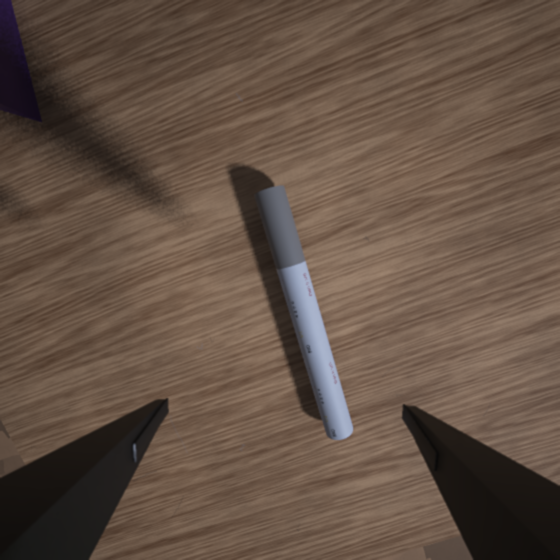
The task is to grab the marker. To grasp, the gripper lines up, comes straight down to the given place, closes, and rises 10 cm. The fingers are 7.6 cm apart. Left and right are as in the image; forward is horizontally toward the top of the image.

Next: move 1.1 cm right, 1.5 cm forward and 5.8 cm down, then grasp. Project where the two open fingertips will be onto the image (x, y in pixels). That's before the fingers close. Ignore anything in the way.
[233, 314] and [383, 317]

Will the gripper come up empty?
Yes
